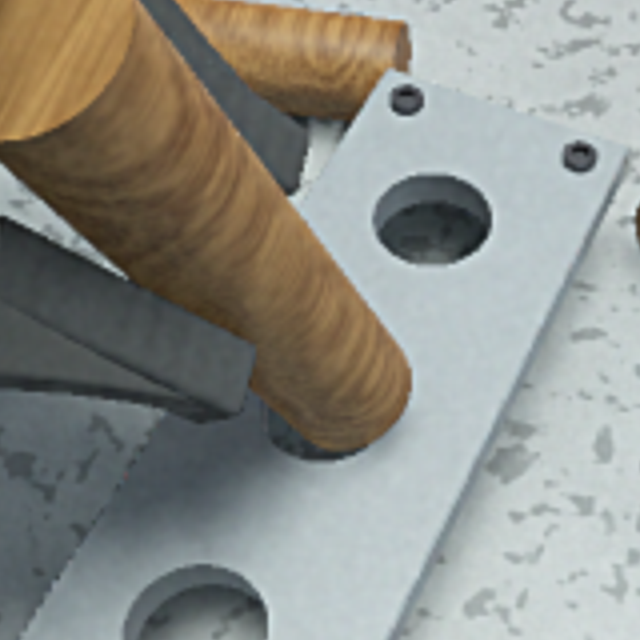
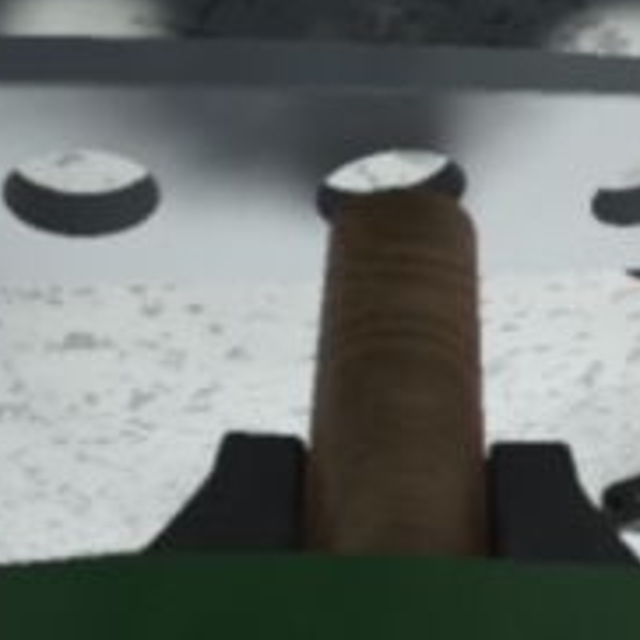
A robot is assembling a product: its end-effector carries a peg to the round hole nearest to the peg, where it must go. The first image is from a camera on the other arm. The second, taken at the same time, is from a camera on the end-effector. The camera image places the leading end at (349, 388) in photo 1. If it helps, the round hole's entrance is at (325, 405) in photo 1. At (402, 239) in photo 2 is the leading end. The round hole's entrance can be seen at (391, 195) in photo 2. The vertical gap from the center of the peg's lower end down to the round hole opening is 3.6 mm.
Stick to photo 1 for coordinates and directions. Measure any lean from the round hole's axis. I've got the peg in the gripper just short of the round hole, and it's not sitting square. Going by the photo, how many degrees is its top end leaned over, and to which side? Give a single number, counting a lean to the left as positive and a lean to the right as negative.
17°
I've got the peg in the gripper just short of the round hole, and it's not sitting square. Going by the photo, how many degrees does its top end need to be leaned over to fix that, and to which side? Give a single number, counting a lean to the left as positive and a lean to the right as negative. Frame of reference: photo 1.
-17°
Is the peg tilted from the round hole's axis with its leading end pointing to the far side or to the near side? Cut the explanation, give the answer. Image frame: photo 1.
far side
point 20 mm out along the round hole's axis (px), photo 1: (304, 304)
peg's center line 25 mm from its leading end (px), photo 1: (255, 286)
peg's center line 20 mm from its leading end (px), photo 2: (397, 398)
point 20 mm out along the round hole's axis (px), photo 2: (425, 374)
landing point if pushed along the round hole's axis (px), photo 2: (397, 210)
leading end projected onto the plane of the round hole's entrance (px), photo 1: (352, 405)
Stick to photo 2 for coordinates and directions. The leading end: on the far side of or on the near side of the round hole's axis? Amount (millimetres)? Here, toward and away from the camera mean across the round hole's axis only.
3.2 mm to the far side
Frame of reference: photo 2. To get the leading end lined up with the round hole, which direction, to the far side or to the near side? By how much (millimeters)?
3.2 mm to the near side
